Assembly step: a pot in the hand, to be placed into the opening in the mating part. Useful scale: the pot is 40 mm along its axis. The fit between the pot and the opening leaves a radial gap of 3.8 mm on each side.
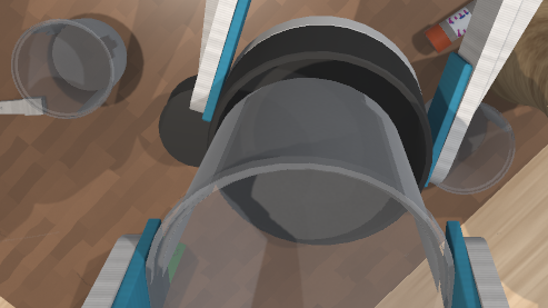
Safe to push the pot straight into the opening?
Yes. It's lined up and straight, so guide it straight in.
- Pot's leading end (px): [308, 164]
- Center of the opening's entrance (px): [319, 156]
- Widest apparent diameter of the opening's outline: 212 px
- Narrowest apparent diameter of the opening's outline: 181 px
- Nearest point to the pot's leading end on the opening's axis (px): [318, 174]
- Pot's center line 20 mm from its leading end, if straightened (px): [303, 219]
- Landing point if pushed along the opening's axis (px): [309, 146]
